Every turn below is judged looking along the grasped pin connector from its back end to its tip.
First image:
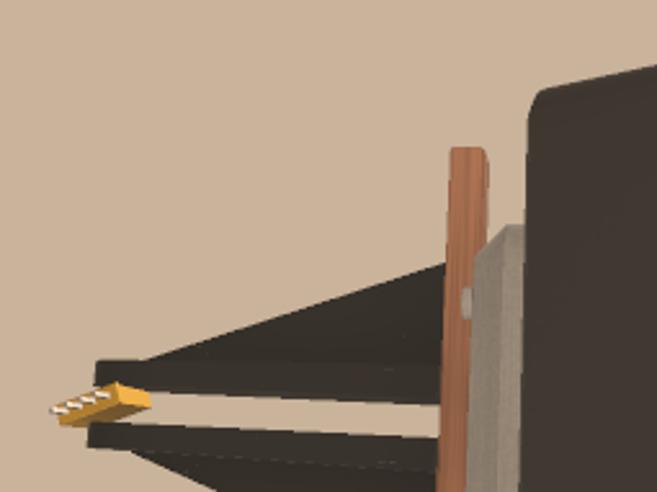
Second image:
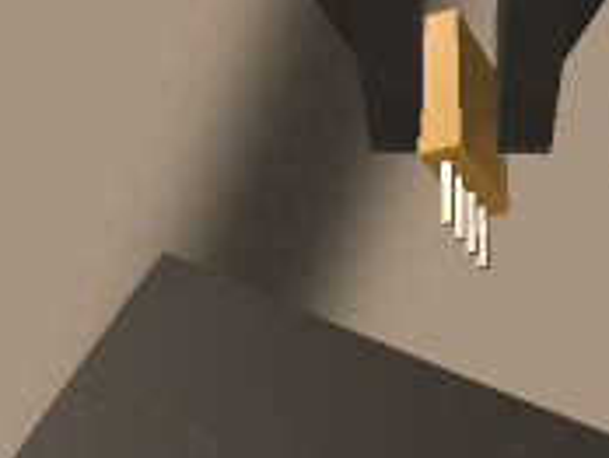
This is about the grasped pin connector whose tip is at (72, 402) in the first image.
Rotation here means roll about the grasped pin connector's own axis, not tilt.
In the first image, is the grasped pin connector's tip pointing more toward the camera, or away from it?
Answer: Toward

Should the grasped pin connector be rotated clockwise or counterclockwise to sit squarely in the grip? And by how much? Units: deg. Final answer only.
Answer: Counterclockwise, 22°

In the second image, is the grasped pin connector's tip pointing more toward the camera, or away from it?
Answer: Toward
